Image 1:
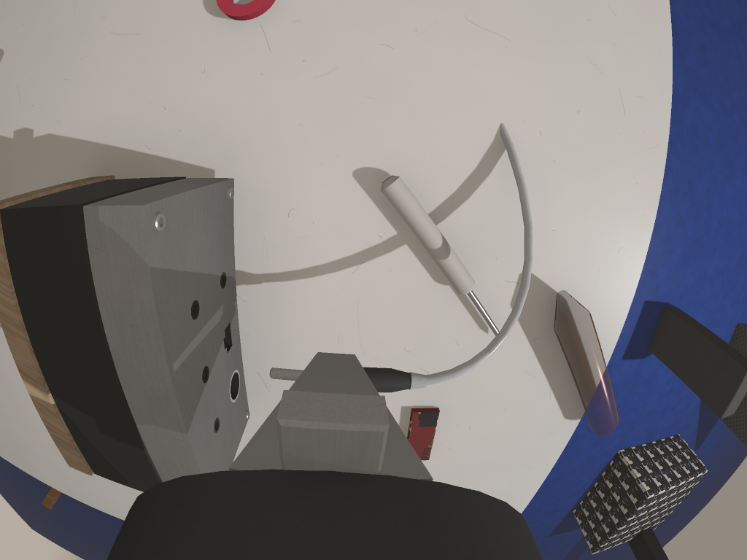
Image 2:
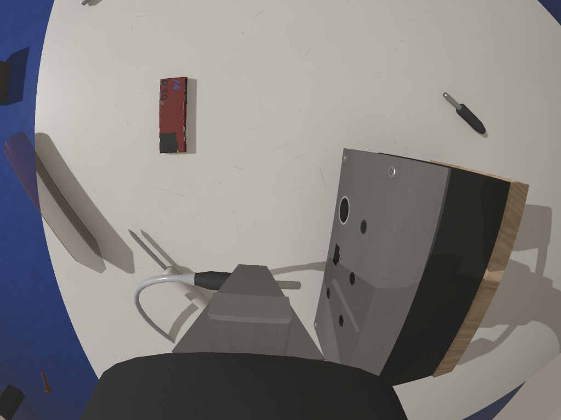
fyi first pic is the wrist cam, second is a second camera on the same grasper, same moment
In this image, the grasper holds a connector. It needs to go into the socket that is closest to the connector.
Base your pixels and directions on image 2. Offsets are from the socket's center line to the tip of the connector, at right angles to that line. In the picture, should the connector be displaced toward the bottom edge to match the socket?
No

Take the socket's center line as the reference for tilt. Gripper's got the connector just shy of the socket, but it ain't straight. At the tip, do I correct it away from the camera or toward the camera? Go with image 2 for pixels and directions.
Away

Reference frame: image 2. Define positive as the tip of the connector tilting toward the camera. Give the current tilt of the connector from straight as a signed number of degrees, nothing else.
2

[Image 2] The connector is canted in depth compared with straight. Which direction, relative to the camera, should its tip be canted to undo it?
Away from the camera

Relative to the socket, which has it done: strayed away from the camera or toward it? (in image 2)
away

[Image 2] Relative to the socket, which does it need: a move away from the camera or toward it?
toward
